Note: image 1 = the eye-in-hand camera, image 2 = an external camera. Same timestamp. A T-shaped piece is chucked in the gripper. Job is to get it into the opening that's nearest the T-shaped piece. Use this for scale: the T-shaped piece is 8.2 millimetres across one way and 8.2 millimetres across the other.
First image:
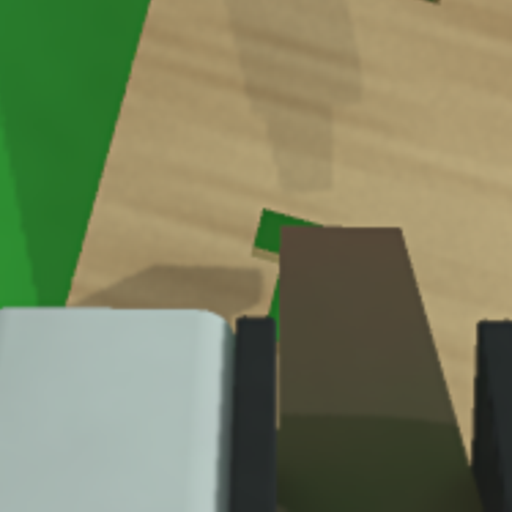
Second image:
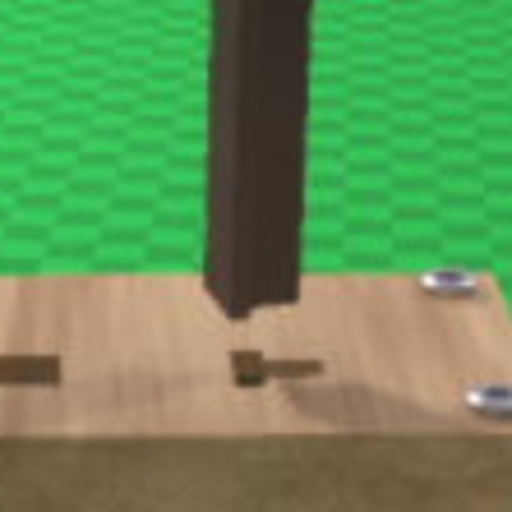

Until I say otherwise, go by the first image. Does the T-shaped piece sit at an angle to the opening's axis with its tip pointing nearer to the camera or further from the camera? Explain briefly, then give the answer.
Tip at (340, 288)
30 mm back along its center line: (360, 452)
If it were straight, that would be at (400, 464)
The difference has a component of 23.6 px nearer to the camera
At about 21.27 px/mm, that's 23.6 / 21.27 = 1.1 mm
Its tail end leans asin(1.1 / 30) = 2° that way, so its tip points further from the camera
Answer: Further
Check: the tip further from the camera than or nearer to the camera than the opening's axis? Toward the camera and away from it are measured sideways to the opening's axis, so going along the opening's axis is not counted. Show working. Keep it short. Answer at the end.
The first image: tip at (340, 288), opening at (308, 291)
The second image: tip at (255, 301), opening at (277, 368)
Let g be the gap along the axis, d the offset away from the first image's camera, and s the offset to the right in the first image
s ≈ 2.2 mm
In the first image it looks 0.4 mm out along the axis: 0.28 g + 0.96 d - 0.03 s = 0.4
In the second image it looks 6.6 mm out along the axis: 0.92 g + 0.24 d + 0.3 s = 6.6
Solving: g = 6.9 mm, d = -1.5 mm
Answer: Nearer
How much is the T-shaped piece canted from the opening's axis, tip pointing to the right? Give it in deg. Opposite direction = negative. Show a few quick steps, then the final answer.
Tip at (340, 288)
30 mm back along its center line: (360, 452)
If it were straight, that would be at (400, 464)
The difference has a component of 35.1 px to the left
At about 20.06 px/mm, that's 35.1 / 20.06 = 1.7 mm
Its tail end leans asin(1.7 / 30) = 3° that way, so its tip points to the right
Answer: 3
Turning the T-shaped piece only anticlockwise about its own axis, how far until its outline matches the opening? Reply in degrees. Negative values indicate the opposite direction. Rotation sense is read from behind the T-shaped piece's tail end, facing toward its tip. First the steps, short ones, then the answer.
Across its tip, its midline runs from (280, 288) to (401, 289)
Matched to the opening, that would run from (282, 271) to (399, 306)
So it's rolled about 15° anticlockwise
Answer: -15
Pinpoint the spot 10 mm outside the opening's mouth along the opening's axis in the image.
(320, 336)
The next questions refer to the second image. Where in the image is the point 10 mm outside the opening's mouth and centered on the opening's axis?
(280, 275)
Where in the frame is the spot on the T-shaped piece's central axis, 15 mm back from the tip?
(259, 162)
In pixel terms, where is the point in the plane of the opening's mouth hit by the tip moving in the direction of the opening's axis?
(253, 364)
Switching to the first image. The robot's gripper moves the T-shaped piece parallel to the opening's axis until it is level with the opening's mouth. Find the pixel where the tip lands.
(331, 261)
